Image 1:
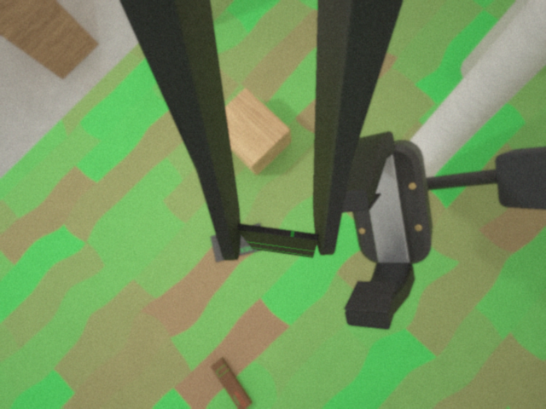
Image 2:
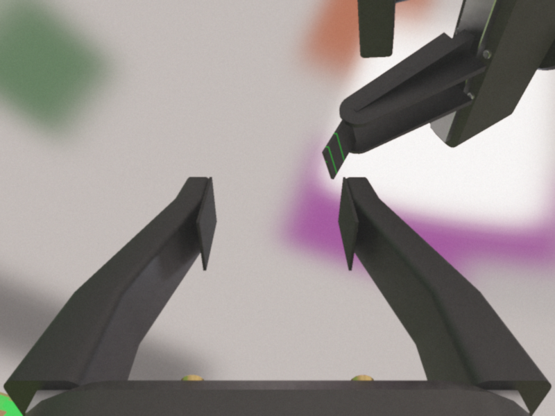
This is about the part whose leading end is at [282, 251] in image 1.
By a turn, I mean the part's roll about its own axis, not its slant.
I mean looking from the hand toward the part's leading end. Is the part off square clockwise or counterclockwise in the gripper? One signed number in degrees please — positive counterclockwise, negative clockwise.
-12

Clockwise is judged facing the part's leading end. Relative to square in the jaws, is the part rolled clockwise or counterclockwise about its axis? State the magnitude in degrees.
counterclockwise, 12°

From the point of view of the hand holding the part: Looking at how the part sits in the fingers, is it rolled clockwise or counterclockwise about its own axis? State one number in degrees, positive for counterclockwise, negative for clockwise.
-12

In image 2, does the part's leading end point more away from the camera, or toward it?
toward

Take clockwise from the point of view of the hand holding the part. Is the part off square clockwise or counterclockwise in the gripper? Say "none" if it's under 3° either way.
clockwise
